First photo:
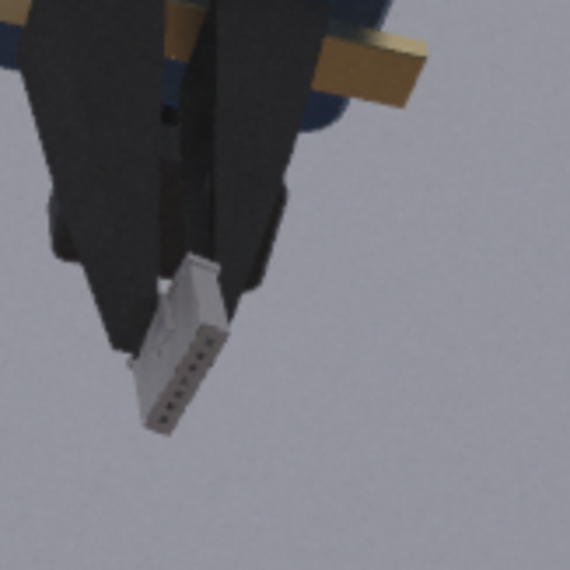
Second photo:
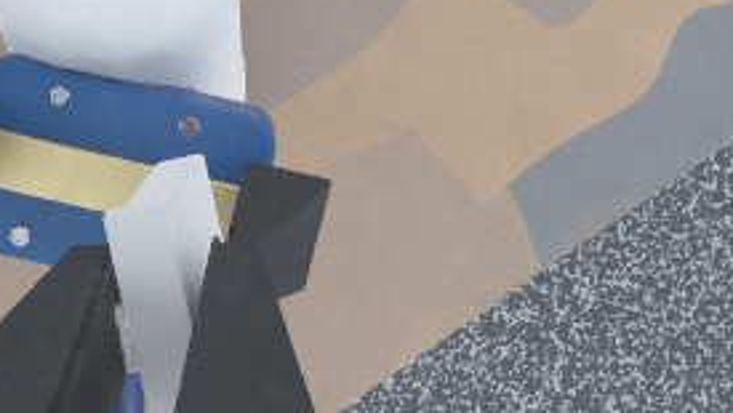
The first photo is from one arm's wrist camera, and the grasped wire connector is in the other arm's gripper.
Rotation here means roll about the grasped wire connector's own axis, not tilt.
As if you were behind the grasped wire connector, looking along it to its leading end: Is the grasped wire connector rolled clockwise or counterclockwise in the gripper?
counterclockwise
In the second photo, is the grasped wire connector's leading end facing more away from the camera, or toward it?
away
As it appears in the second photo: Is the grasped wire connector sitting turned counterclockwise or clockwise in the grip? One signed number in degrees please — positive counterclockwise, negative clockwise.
+12
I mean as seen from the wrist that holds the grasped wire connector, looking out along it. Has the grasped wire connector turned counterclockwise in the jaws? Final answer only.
yes
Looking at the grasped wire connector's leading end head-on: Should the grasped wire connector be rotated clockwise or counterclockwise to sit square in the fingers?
counterclockwise
